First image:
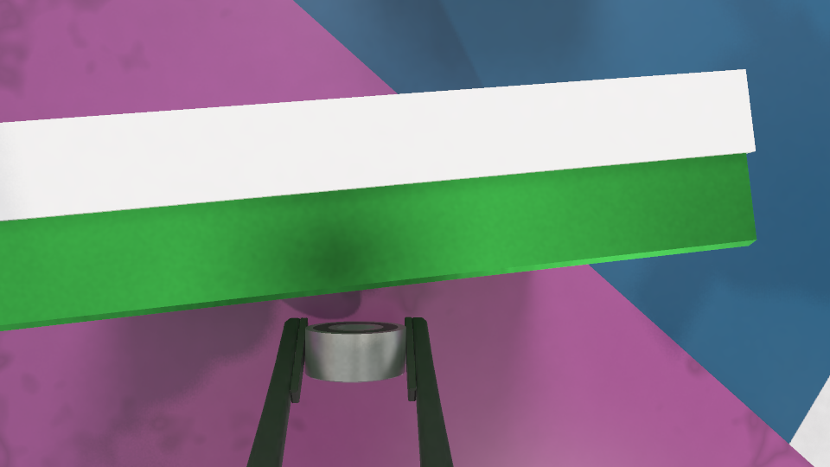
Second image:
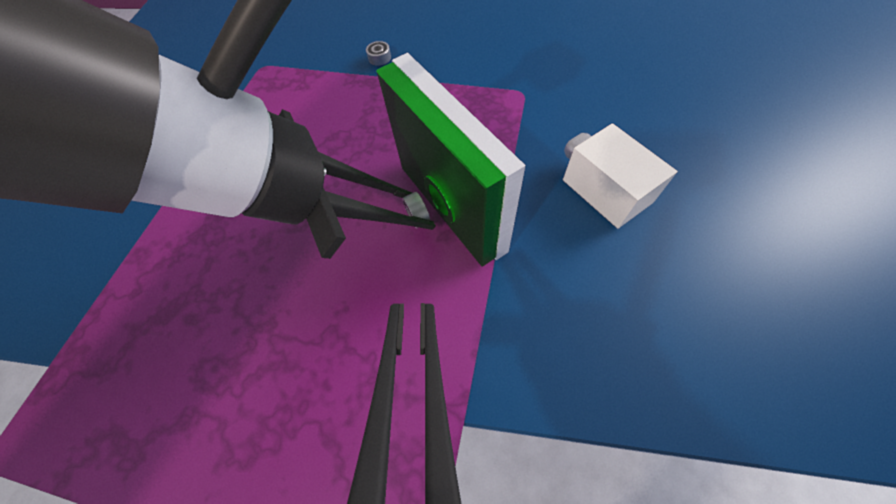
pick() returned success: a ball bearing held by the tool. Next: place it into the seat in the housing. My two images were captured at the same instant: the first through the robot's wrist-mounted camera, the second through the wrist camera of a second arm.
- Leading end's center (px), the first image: (355, 327)
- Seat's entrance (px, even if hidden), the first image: (367, 281)
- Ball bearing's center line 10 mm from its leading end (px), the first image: (355, 365)
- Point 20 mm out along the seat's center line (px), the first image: (375, 358)
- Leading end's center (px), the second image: (422, 207)
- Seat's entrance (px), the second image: (437, 200)
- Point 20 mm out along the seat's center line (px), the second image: (415, 213)
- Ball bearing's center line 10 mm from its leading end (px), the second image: (411, 212)
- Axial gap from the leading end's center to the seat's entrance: 1.17 cm
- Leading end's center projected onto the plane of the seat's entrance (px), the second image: (435, 199)
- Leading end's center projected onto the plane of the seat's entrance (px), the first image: (351, 282)

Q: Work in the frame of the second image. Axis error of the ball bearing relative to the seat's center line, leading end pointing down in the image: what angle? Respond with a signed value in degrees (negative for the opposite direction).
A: 5

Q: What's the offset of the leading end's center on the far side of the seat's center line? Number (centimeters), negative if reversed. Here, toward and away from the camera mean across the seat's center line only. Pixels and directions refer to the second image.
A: 0.51

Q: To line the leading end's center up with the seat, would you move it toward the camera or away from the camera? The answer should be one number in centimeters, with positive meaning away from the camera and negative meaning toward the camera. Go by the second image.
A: -0.51

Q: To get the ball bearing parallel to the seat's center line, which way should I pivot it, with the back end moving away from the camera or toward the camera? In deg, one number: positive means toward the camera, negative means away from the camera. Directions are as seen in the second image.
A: 4

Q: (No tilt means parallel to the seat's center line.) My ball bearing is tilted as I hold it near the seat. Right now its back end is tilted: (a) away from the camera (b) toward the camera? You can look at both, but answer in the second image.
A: a
